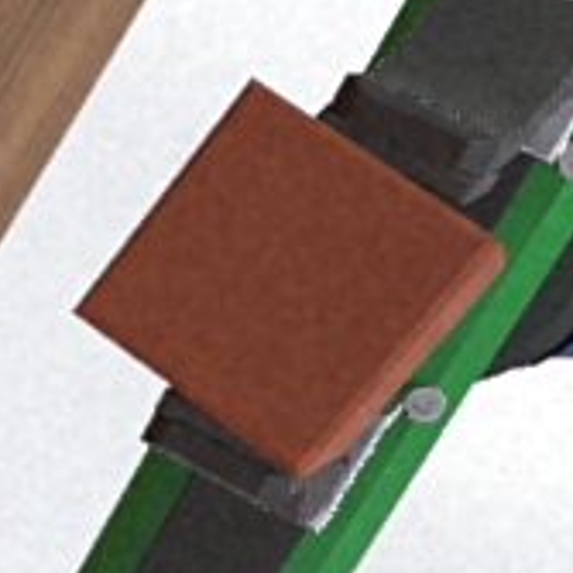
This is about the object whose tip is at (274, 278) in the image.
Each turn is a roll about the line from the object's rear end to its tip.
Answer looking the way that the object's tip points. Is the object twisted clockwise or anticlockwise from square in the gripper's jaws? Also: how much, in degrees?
anticlockwise, 8°
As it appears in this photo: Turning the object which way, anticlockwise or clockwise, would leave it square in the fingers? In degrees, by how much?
anticlockwise, 8°
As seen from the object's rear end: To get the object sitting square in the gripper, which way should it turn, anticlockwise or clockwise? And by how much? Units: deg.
clockwise, 8°
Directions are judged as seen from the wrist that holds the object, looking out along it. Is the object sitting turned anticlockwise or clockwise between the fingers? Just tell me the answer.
anticlockwise
